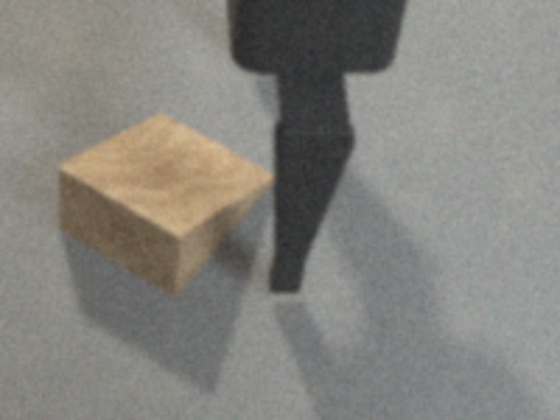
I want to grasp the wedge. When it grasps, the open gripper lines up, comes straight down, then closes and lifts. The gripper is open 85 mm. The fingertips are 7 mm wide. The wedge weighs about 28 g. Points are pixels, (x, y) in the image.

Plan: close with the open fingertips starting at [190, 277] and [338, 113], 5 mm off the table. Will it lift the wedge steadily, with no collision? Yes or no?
No
